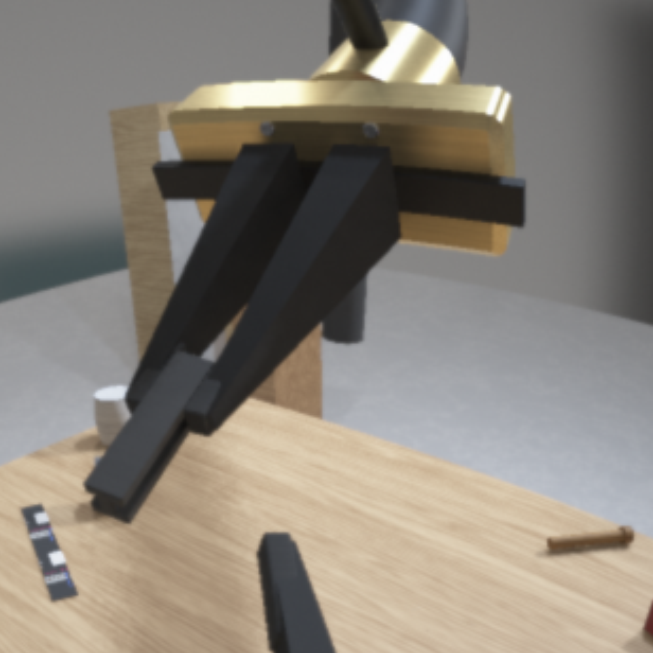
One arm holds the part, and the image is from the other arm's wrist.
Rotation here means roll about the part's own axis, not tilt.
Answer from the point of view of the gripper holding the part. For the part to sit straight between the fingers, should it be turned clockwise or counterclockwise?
clockwise
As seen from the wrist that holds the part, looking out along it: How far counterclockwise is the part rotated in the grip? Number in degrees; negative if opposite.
10
